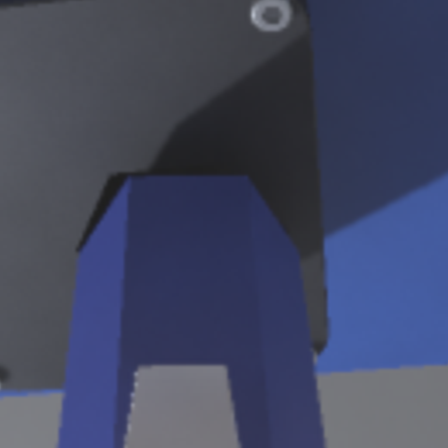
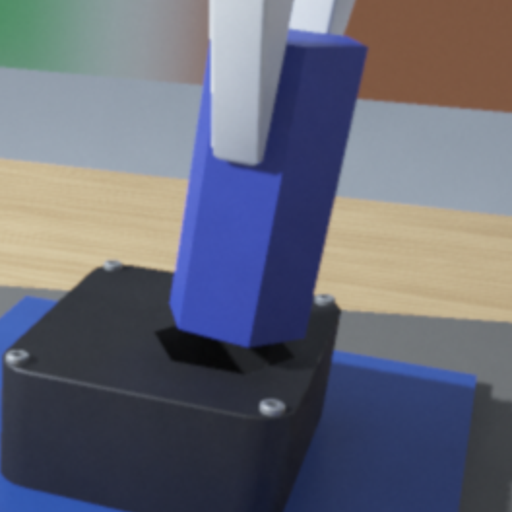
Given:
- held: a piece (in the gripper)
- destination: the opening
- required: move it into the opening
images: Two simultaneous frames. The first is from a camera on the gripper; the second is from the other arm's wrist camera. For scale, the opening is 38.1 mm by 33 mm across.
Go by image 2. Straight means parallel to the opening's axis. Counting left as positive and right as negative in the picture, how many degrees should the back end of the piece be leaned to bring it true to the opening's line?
3°
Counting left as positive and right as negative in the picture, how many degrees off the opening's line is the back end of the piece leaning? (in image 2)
-3°
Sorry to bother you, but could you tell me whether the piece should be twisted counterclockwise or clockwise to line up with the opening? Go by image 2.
Counterclockwise
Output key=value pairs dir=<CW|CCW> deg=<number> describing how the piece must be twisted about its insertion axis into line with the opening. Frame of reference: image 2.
dir=CCW deg=8
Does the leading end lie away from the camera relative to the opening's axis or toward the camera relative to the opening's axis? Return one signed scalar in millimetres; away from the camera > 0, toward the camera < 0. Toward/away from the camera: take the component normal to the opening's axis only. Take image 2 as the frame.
2.2
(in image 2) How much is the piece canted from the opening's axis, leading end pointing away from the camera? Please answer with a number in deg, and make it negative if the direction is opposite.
-2
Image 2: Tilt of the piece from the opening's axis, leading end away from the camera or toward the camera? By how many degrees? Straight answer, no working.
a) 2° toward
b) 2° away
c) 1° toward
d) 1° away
a
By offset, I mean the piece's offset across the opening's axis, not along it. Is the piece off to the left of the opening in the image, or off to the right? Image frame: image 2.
It's off to the right.
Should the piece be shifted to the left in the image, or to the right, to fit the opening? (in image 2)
It should be shifted to the left.
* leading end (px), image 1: (188, 253)
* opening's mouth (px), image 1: (180, 241)
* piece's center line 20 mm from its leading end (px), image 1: (190, 337)
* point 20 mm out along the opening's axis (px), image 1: (177, 324)
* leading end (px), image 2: (235, 320)
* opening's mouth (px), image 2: (223, 344)
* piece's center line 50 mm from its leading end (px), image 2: (272, 122)
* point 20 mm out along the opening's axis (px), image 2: (232, 271)
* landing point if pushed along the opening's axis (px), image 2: (232, 342)
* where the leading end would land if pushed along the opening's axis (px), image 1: (189, 229)
